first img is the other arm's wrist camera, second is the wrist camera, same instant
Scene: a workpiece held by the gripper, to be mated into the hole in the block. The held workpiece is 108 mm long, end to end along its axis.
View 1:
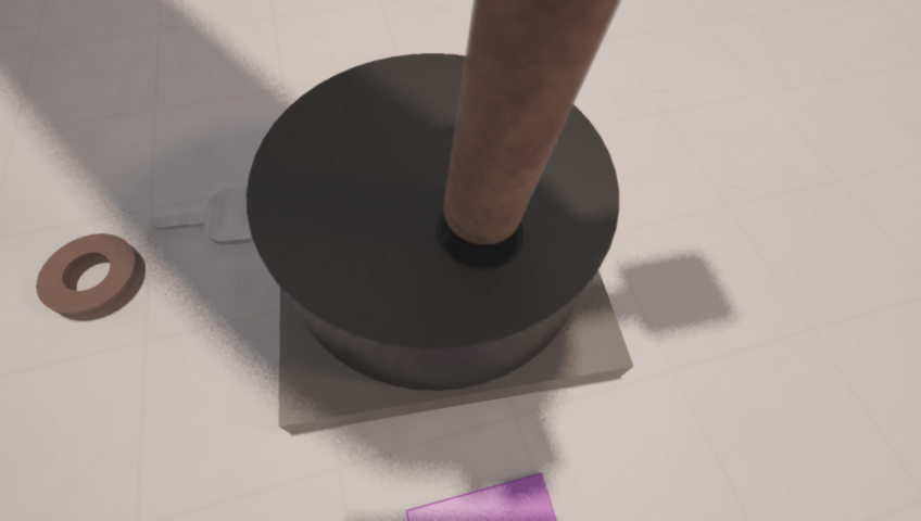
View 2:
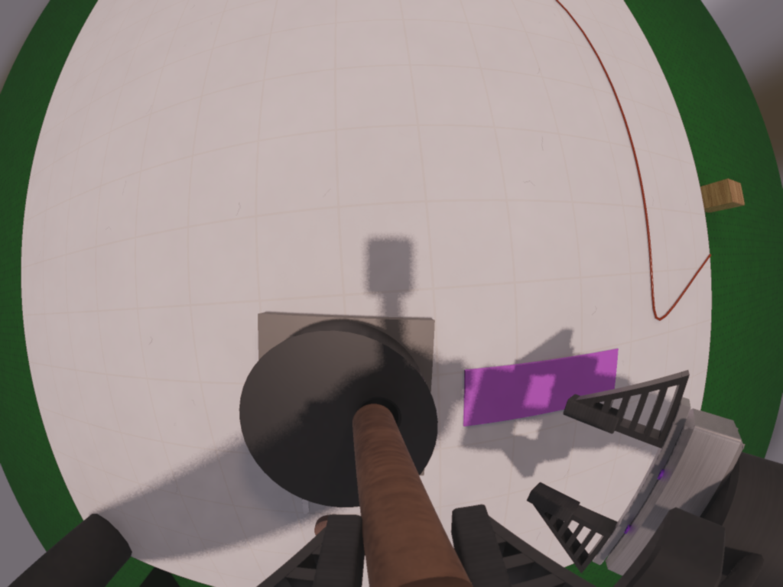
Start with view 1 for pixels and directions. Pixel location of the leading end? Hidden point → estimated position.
(482, 209)
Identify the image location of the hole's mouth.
(480, 232)
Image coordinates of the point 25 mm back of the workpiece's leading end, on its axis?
(499, 152)
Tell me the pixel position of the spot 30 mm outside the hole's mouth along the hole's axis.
(490, 158)
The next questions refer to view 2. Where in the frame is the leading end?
(373, 423)
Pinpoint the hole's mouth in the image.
(378, 418)
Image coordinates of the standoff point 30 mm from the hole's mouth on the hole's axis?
(378, 446)
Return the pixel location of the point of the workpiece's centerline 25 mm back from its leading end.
(378, 444)
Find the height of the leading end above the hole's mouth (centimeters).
0.73
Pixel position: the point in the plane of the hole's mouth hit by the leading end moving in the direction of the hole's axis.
(373, 417)
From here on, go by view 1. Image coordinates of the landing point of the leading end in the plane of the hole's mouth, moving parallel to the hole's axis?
(480, 224)
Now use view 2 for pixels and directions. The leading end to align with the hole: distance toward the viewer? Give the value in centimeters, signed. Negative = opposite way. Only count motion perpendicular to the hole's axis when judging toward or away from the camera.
-0.06
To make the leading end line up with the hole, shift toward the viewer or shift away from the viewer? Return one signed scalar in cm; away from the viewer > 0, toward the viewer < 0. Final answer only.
0.06
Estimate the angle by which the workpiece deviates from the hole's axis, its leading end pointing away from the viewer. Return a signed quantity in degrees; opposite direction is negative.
3
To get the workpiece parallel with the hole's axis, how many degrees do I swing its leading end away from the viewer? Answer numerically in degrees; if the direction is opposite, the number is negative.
-3
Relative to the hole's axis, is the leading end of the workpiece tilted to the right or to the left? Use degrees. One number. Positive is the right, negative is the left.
-6
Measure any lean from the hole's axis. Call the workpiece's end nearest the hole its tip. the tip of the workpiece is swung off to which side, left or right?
left
